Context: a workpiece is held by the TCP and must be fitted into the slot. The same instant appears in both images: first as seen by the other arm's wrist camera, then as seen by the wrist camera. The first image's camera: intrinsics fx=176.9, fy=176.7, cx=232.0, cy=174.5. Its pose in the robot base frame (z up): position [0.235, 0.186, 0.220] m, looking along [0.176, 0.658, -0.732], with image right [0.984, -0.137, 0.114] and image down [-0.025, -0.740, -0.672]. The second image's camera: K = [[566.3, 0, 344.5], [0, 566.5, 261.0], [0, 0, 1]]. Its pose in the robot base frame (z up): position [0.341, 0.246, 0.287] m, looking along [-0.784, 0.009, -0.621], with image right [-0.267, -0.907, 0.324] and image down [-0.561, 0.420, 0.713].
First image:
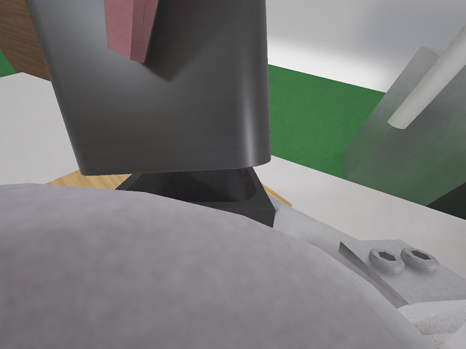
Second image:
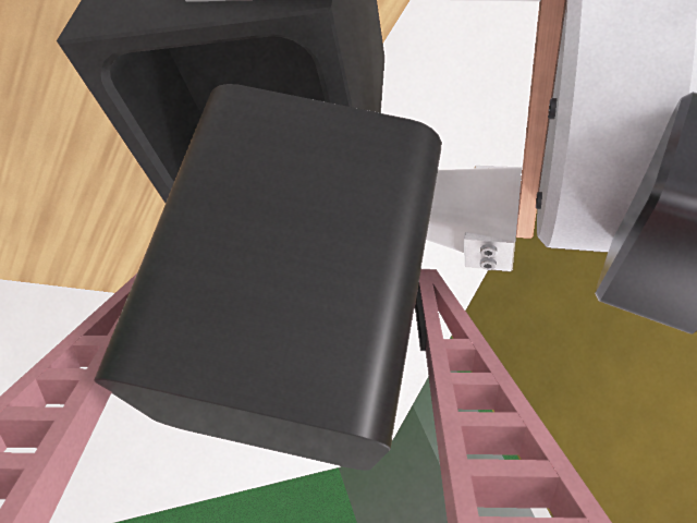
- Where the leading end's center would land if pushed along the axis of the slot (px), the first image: (198, 200)
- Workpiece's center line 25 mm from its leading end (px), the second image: (301, 251)

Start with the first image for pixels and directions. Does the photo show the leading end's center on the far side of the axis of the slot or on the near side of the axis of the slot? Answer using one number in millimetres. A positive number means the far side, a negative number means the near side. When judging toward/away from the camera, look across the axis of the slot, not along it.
-32

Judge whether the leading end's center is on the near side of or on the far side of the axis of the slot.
Near side

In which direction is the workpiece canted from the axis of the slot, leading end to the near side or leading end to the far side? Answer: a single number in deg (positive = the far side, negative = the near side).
-9.4

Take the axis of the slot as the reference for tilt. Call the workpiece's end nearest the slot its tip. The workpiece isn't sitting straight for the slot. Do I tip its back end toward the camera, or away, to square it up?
Toward
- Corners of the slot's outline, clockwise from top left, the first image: (160, 157), (240, 159), (257, 199), (121, 199)
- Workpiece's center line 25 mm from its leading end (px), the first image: (187, 88)

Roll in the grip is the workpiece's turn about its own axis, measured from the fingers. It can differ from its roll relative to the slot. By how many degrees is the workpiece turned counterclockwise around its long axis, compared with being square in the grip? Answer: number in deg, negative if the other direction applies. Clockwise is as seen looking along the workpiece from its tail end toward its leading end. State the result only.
-4.0
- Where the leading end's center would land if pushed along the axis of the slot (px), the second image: (331, 118)
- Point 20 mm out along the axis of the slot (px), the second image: (220, 182)

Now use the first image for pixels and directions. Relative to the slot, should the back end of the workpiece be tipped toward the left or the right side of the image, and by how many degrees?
Toward the right side, 6.1 degrees

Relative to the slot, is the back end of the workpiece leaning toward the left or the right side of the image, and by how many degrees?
Toward the left side, 6.1 degrees
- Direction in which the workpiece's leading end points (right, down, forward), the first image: [0.09, 0.96, 0.26]
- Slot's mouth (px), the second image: (234, 134)

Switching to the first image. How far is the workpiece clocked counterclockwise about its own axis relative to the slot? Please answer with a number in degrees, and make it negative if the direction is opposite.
-14.4

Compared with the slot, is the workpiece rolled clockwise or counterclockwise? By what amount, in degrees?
14.4 degrees clockwise
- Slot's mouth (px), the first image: (197, 173)
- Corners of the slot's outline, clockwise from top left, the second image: (93, 61), (306, 36), (348, 194), (183, 203)
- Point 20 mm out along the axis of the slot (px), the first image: (196, 142)
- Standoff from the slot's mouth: 22 mm
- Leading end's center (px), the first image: (197, 154)
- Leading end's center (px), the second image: (323, 172)

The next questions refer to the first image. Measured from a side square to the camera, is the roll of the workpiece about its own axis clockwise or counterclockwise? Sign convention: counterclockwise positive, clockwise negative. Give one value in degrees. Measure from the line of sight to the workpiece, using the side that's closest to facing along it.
-21.8

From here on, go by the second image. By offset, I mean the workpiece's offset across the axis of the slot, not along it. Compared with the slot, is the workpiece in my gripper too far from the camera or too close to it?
It's too close to the camera.

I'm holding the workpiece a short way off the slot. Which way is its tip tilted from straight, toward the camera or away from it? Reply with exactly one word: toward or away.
toward

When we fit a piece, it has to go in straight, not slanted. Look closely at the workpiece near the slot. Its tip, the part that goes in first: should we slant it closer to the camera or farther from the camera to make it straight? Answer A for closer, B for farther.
B
